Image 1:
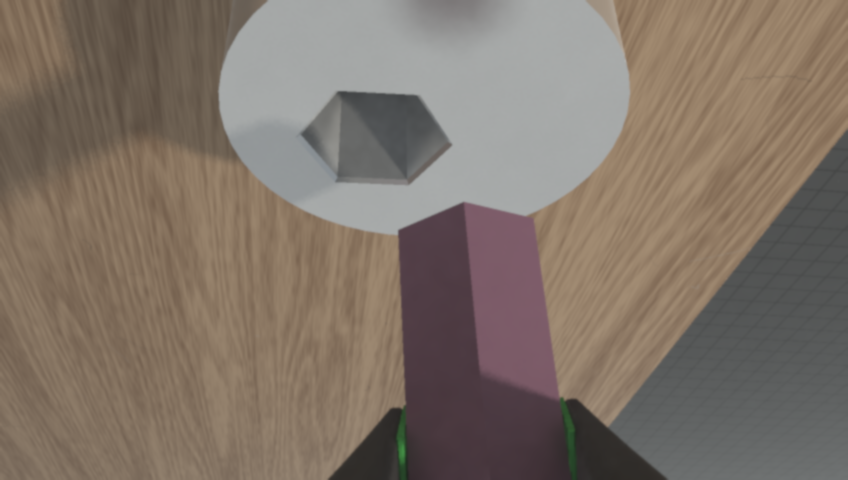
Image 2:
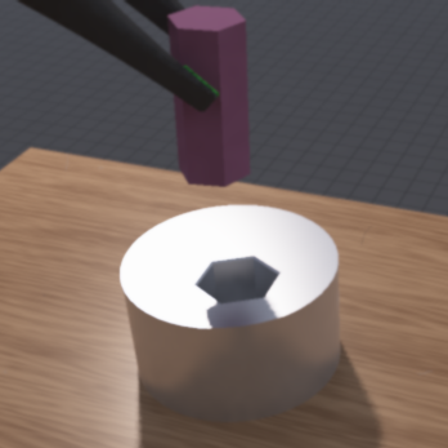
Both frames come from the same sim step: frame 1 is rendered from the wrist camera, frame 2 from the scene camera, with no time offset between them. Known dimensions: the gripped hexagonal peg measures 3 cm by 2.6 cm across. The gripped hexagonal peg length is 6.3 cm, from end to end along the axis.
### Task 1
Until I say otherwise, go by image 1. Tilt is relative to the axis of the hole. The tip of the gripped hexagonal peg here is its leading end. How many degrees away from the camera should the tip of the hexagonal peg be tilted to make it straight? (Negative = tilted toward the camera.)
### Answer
2°

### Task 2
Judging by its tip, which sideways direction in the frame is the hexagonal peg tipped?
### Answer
Left

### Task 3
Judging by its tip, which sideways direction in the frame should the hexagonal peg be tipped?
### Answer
Right

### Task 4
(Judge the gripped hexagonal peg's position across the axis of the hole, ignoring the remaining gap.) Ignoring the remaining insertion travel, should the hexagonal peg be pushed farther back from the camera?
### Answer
Yes.

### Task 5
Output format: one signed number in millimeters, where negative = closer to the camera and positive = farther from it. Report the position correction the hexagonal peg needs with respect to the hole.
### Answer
12.6

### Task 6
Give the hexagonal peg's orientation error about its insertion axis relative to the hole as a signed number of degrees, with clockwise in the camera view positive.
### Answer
20°

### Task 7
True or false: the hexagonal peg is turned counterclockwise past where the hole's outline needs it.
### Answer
False

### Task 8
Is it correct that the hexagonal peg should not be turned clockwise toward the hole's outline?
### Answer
Yes

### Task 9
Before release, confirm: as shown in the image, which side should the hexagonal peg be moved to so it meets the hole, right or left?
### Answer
Left

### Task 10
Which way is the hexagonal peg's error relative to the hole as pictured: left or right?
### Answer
Right
